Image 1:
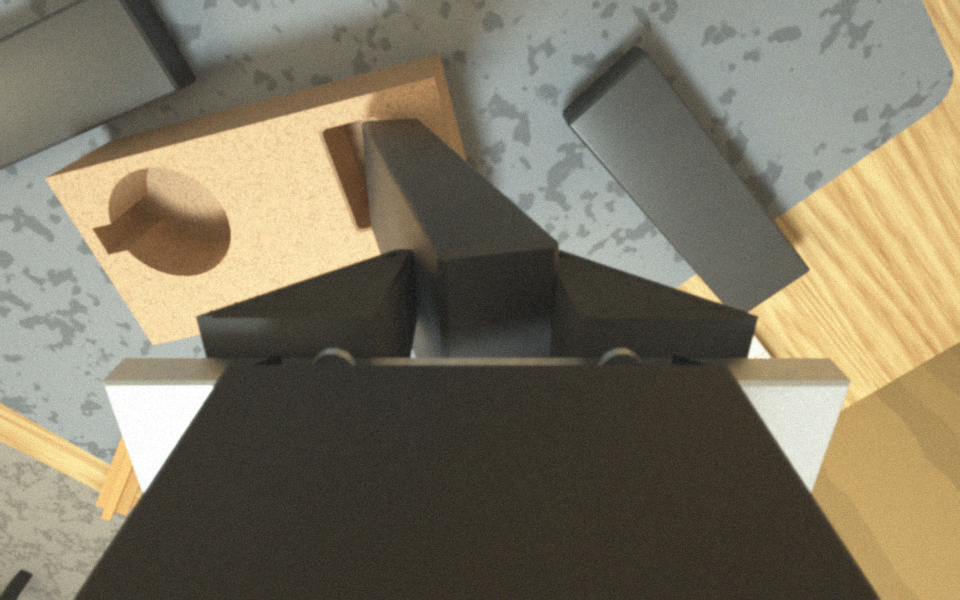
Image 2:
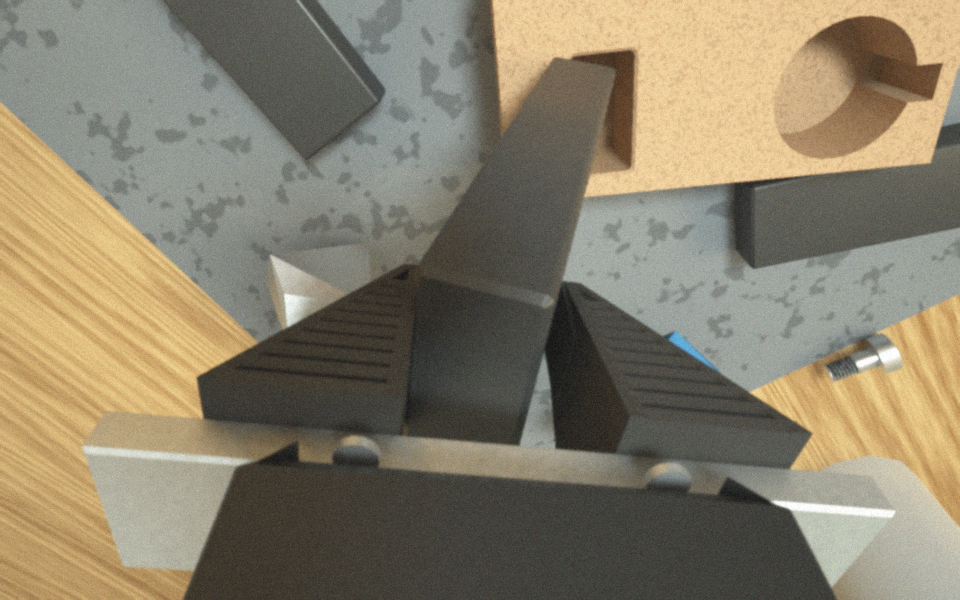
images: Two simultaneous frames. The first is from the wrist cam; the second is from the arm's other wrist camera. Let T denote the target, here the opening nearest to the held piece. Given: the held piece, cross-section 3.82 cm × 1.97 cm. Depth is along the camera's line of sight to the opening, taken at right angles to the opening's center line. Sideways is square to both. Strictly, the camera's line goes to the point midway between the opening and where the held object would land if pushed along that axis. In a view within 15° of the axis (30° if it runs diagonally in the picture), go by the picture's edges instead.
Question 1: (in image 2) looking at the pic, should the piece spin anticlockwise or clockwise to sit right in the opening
anticlockwise
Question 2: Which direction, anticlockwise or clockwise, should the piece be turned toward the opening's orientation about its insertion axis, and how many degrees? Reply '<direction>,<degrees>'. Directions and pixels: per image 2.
anticlockwise,14
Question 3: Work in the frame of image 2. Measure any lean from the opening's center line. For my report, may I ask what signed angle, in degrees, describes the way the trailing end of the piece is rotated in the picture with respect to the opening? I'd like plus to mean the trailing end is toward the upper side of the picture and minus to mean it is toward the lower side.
-4°
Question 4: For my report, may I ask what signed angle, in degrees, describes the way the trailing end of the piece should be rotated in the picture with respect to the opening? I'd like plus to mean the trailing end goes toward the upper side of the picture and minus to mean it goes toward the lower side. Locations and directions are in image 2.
+4°
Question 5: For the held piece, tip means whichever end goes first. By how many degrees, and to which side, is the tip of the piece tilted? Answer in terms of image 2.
15° to the right
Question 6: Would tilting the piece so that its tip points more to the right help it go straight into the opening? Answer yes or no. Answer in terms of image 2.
no
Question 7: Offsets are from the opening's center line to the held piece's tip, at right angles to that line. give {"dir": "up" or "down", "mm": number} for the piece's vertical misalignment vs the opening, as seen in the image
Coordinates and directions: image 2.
{"dir": "down", "mm": 1}
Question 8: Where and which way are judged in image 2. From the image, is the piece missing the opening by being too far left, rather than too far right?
Yes
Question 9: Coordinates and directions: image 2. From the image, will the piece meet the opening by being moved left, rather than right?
No
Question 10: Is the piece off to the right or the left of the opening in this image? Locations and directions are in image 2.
The left
